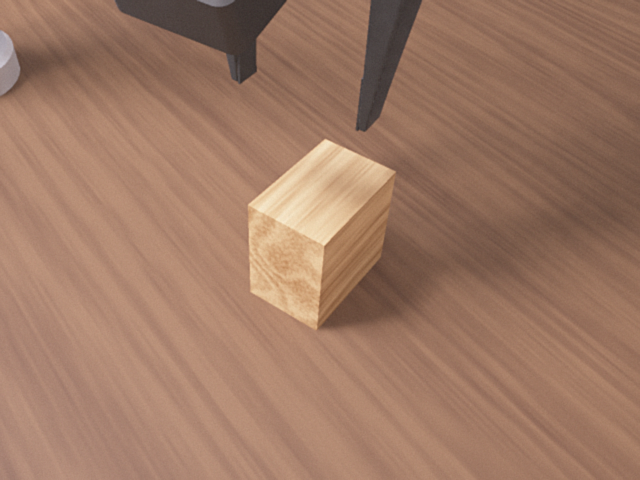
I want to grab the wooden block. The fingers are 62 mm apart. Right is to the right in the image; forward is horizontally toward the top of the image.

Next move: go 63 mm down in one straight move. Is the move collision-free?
No
